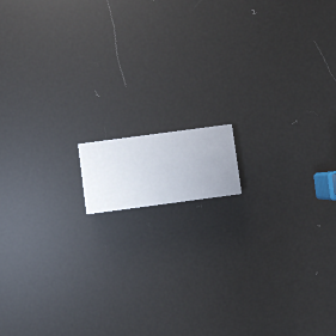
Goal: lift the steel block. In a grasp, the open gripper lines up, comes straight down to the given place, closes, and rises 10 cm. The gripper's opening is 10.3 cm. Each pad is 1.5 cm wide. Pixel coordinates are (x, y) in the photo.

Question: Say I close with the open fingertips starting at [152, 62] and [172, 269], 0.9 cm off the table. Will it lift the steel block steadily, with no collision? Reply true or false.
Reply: true
